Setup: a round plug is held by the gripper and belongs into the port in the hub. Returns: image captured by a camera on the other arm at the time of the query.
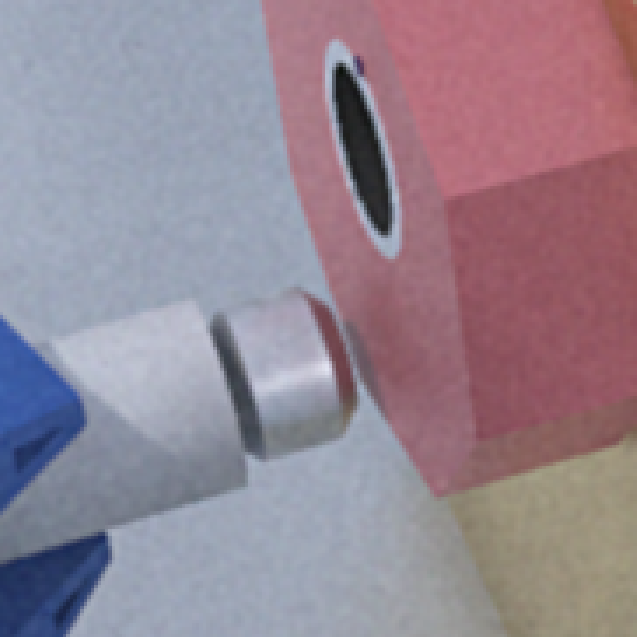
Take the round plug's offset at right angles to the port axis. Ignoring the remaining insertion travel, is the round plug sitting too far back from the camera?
Yes.
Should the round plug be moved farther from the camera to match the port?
No
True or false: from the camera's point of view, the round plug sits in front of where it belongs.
False
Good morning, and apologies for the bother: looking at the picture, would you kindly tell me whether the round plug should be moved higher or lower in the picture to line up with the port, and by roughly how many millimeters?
Higher, by 19.9 mm
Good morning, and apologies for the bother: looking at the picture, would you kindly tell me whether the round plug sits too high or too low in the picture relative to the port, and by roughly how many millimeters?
Too low, by 19.9 mm
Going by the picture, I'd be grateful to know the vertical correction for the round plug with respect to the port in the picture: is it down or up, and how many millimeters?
Up, 19.9 mm
